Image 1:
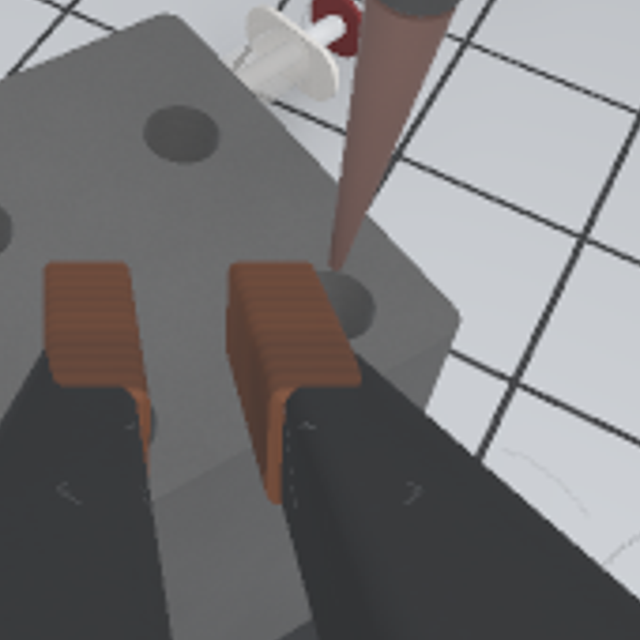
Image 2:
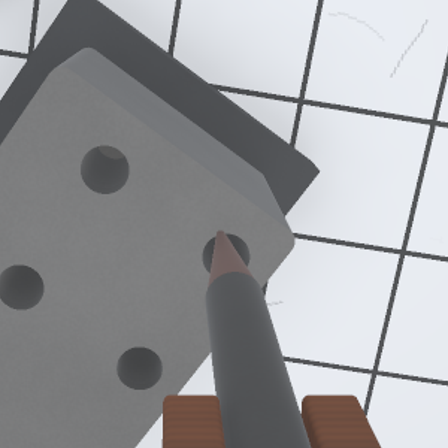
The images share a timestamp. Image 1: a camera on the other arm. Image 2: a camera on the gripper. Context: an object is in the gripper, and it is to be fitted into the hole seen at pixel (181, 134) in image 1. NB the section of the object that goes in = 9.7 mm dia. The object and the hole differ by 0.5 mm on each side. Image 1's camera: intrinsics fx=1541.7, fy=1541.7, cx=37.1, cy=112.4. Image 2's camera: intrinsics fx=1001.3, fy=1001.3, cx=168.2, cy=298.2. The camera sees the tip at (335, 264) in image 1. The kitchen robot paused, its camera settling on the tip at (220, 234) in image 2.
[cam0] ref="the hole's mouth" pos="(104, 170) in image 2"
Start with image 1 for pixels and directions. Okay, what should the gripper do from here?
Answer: Move the object 23 mm left and 18 mm away from the camera. Then push it straight in.
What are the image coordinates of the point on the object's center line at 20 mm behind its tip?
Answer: (364, 161)
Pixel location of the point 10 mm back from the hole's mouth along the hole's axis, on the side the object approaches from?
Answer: (189, 83)
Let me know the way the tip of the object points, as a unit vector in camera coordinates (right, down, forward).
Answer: [-0.03, 0.68, 0.74]
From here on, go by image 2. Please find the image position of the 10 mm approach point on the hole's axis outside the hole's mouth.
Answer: (101, 178)
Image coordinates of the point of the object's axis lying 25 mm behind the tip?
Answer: (227, 264)
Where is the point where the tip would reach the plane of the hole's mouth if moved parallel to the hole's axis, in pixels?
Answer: (220, 233)
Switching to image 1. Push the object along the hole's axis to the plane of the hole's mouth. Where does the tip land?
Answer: (334, 269)
